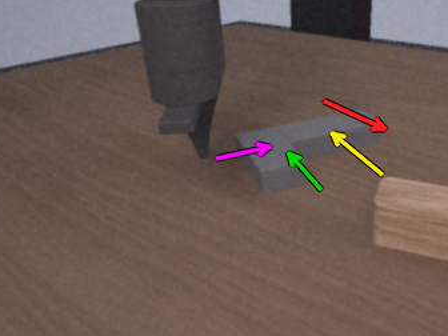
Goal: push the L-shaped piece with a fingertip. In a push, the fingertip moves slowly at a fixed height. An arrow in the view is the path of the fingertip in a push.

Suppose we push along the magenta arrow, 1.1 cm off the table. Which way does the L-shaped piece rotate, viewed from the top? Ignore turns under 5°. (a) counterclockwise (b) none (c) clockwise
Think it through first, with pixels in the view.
The push goes from (217, 158) to (269, 147).
In the view, it goes mostly right.
The center of mass is at (305, 144). Projected to the push's height, it's at (305, 139).
The push's line passes through the center of mass.
Pushing right, through the center of mass, slides it with almost no turn.
Answer: b
